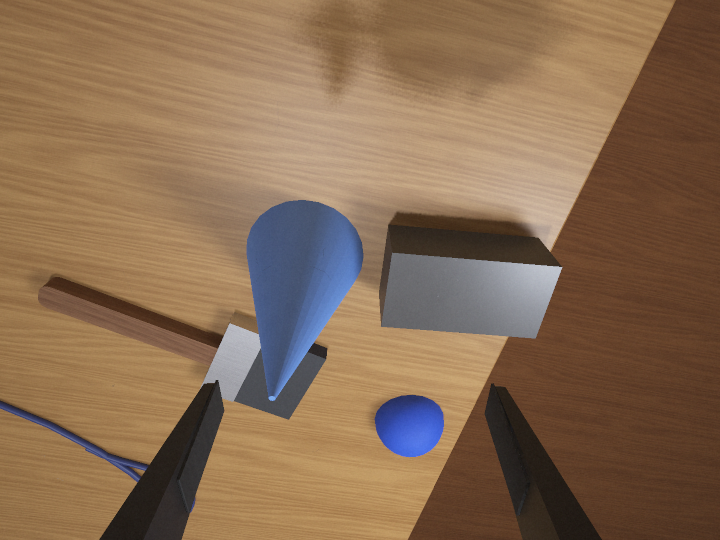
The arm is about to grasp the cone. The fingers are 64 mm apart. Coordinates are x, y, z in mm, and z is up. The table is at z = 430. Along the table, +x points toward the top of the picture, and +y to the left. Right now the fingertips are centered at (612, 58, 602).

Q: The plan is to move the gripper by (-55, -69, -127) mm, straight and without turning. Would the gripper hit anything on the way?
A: No

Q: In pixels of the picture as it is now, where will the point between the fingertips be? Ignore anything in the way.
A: (482, 297)
